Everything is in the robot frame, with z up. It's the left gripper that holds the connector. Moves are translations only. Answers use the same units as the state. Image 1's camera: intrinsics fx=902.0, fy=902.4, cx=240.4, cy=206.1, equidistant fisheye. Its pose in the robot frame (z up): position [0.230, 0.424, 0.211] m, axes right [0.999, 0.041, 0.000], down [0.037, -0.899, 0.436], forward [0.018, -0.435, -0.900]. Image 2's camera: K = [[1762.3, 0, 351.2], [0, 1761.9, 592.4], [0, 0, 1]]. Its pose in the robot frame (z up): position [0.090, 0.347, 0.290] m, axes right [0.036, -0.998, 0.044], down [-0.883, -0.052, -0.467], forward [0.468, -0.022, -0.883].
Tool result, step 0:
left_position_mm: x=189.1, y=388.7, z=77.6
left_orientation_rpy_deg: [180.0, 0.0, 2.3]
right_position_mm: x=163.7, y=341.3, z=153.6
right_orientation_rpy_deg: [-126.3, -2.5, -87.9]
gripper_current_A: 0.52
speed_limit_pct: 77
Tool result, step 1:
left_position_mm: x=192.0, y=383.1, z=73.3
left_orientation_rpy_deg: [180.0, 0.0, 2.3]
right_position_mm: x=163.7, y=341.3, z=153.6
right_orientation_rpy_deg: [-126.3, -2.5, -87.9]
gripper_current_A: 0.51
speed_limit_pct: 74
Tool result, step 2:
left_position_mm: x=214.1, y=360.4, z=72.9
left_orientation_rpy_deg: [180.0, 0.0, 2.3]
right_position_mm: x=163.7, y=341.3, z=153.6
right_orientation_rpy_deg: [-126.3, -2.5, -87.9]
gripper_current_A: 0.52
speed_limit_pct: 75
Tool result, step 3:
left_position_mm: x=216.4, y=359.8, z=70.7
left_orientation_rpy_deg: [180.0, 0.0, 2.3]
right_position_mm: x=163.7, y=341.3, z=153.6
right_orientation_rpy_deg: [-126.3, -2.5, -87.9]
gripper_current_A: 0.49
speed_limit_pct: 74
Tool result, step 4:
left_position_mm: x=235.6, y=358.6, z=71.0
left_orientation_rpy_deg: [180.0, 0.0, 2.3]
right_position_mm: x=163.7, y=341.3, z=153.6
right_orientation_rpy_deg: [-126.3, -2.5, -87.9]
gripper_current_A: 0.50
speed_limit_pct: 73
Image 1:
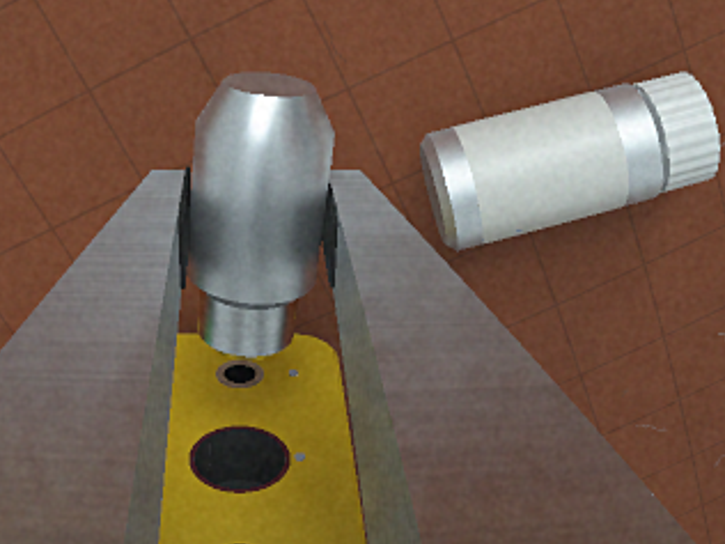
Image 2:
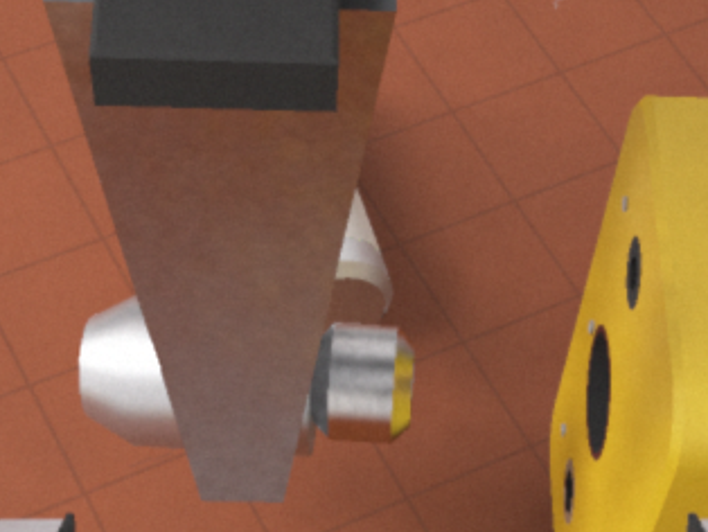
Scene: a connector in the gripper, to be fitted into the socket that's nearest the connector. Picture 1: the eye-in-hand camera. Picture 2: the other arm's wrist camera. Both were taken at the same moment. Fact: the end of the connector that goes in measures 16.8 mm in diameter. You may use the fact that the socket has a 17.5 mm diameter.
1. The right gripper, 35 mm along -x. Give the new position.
x=128.7, y=341.3, z=153.6
